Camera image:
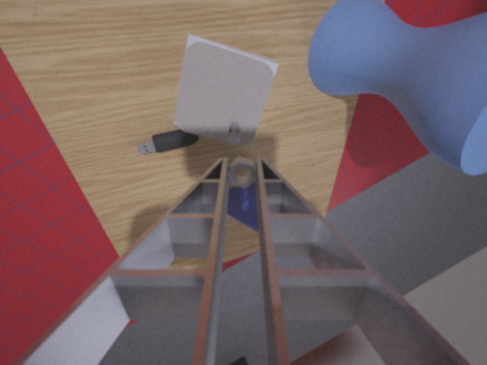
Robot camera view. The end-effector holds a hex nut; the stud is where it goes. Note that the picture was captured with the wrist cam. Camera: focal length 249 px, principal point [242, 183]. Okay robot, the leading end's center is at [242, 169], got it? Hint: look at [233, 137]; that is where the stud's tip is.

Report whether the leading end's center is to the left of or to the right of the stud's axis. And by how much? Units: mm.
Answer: 5 mm right

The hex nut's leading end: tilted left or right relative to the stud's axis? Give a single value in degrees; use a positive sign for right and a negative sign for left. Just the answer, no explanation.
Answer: -1

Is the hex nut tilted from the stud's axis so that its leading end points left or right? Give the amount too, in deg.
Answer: 1° left
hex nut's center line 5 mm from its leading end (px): [242, 174]
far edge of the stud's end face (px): [233, 143]
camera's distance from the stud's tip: 16.1 cm
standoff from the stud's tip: 40 mm
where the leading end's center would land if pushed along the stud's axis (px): [242, 138]
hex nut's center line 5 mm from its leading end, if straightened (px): [242, 174]
